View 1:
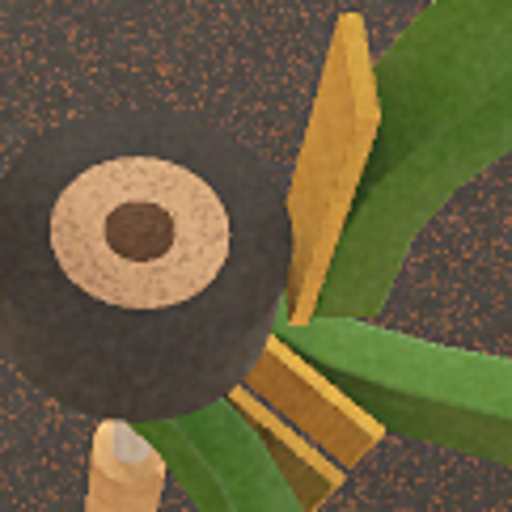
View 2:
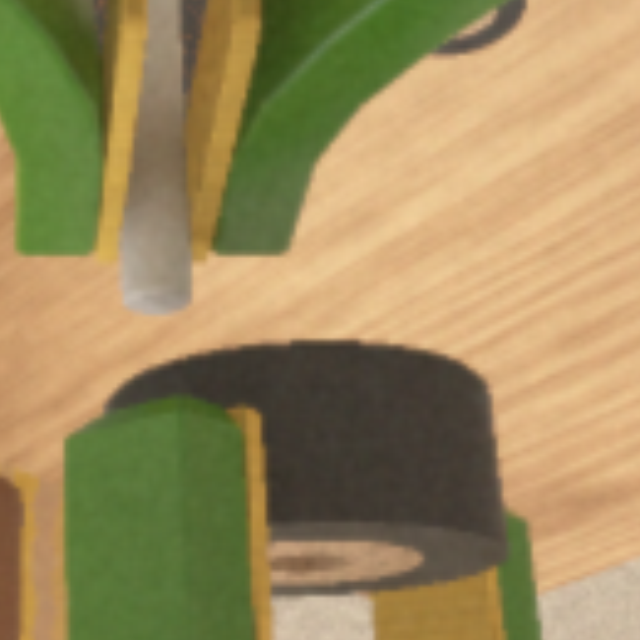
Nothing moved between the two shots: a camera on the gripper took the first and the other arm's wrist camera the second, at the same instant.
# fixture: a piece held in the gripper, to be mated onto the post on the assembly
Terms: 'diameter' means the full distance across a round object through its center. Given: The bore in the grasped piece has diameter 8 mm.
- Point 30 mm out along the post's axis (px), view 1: (180,119)
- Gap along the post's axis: 9.9 mm
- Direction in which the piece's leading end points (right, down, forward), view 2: [0.00, -0.92, 0.38]
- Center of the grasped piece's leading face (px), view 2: (293,396)
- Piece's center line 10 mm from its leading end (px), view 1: (137,252)
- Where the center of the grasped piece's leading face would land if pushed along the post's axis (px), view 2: (285,290)
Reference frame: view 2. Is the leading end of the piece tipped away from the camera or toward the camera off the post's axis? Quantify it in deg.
0 degrees
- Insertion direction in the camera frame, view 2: [0.00, -0.92, 0.38]
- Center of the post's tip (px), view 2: (157,305)
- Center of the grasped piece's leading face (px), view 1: (131,297)
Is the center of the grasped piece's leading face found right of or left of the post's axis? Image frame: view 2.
Right
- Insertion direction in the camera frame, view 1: [0.03, 0.50, 0.87]
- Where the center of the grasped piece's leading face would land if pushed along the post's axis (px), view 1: (126,336)
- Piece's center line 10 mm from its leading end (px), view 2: (301,509)
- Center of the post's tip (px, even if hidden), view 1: (159,260)
